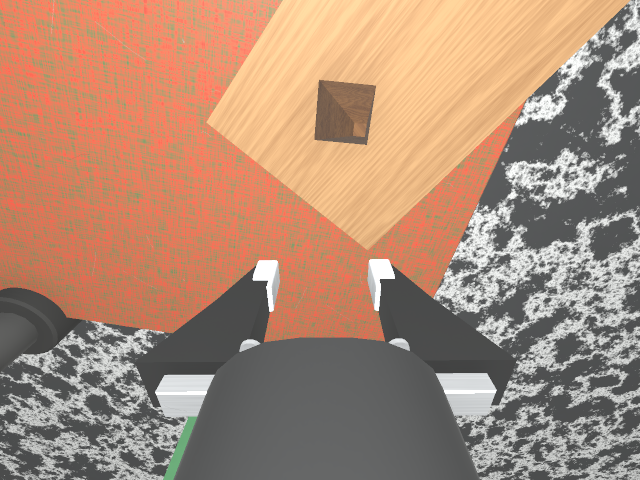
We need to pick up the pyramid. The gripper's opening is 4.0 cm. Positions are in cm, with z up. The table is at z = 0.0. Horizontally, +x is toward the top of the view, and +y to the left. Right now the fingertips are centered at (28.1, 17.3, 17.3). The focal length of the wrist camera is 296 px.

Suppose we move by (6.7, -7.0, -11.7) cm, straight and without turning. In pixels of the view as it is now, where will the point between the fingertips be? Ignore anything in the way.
(422, 98)

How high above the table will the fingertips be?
5.6 cm

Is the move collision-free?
No
